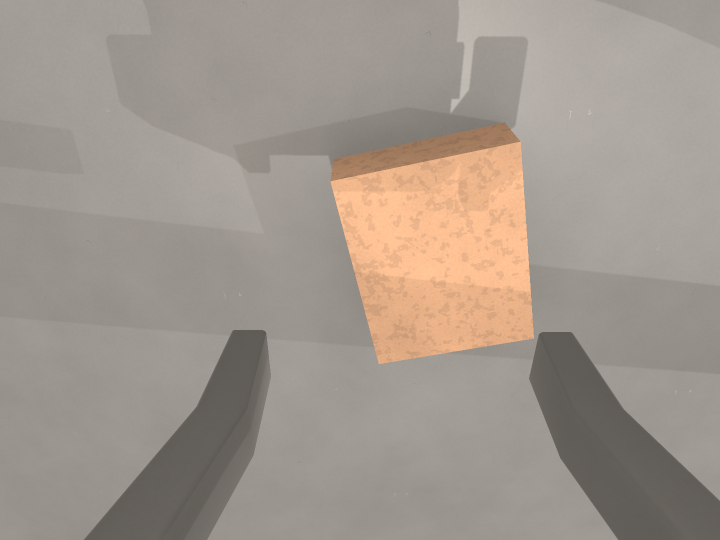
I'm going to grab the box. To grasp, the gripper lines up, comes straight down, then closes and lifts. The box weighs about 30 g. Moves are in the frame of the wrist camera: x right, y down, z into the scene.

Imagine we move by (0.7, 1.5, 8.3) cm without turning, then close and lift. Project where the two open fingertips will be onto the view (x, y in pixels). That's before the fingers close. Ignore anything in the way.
(322, 359) and (484, 360)

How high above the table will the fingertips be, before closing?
2.8 cm

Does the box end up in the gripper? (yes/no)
no

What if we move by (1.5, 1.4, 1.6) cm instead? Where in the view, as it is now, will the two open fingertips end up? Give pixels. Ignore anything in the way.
(333, 398) and (569, 400)

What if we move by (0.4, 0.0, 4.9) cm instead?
(306, 332) and (498, 333)
